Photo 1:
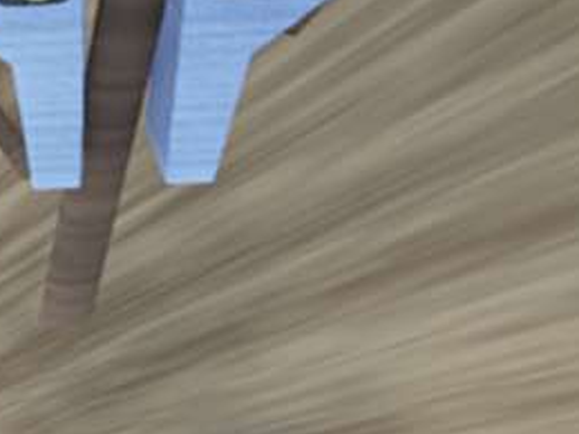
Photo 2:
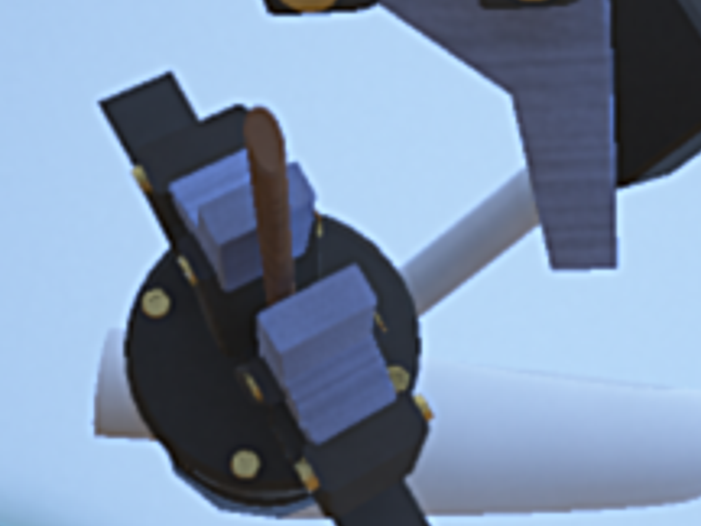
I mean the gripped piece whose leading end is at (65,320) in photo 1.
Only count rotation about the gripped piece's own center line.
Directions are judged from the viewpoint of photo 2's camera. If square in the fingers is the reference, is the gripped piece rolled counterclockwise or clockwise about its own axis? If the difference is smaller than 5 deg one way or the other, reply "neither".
Clockwise

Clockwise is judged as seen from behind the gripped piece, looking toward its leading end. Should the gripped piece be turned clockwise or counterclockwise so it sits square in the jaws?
Clockwise

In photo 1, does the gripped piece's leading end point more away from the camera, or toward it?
Away

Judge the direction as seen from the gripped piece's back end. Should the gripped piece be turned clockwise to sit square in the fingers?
Yes

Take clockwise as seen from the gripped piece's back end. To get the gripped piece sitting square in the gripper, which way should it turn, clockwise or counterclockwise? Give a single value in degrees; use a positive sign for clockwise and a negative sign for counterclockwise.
17
